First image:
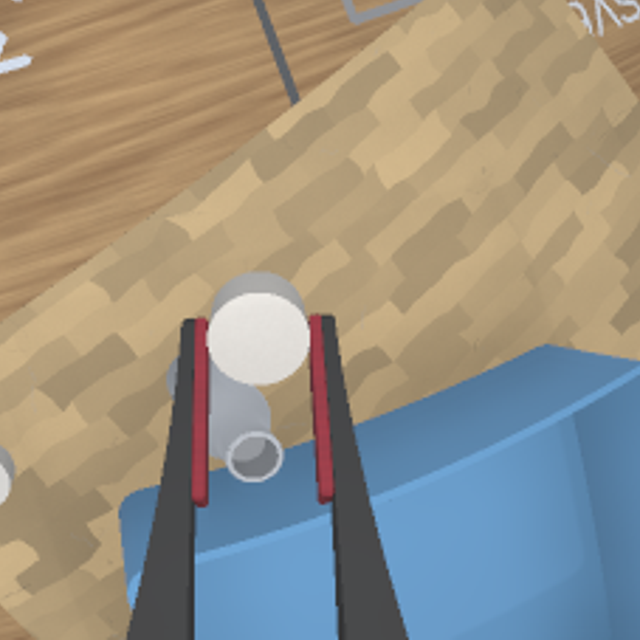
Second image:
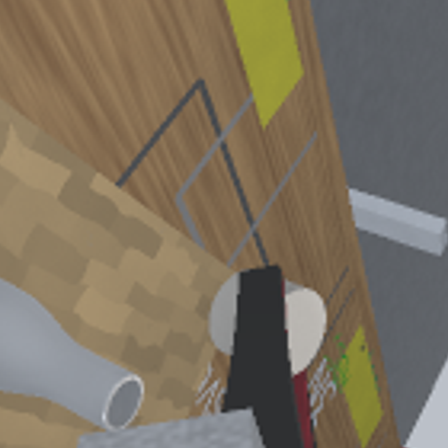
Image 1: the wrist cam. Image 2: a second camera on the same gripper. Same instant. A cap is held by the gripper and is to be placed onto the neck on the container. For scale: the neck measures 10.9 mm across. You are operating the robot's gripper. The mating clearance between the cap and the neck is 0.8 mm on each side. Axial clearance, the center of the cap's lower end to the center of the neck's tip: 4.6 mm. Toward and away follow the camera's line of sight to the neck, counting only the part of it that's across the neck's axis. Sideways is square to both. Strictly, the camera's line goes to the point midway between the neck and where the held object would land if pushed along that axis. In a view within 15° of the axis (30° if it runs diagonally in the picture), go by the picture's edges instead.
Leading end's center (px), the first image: (258, 314)
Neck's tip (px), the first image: (255, 457)
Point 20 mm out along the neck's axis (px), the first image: (280, 492)
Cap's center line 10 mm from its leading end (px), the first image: (258, 332)
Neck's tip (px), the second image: (124, 404)
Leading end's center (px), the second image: (241, 311)
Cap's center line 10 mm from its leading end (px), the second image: (280, 327)
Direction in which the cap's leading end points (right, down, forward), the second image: [-0.78, -0.23, 0.59]
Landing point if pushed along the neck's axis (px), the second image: (221, 302)
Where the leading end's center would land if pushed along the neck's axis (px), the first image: (252, 311)
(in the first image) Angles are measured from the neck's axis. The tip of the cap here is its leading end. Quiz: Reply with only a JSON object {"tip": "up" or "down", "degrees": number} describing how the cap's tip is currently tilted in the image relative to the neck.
{"tip": "up", "degrees": 11}
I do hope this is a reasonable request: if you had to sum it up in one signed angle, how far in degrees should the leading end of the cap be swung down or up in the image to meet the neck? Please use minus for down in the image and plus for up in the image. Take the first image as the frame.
-11°
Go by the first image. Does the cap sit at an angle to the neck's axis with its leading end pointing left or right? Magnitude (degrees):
Right, 11°
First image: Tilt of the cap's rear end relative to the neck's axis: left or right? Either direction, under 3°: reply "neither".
Left
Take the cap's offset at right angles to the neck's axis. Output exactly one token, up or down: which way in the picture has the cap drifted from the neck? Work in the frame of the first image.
up
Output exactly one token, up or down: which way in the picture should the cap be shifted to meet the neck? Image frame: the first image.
down
